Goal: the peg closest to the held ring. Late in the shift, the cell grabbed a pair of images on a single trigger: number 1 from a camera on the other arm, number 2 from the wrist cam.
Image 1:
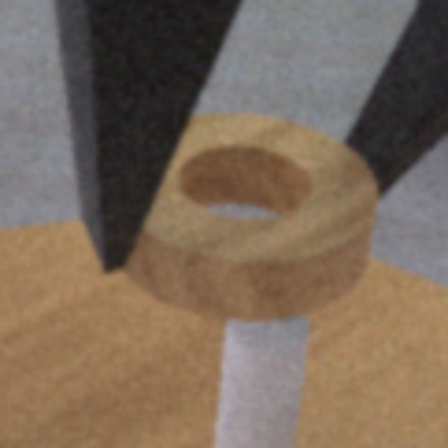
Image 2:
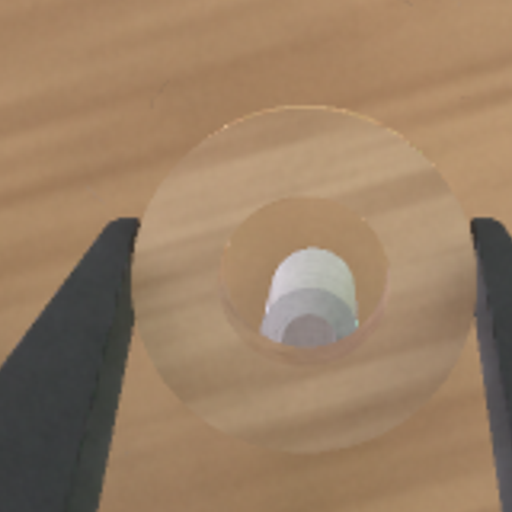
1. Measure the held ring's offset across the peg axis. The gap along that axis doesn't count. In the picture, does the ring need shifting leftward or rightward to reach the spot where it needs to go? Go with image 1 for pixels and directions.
It needs shifting rightward.

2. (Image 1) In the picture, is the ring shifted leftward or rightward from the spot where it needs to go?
It's shifted leftward.

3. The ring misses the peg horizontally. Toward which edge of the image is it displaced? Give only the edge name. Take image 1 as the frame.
left

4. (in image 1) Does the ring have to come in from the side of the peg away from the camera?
Yes
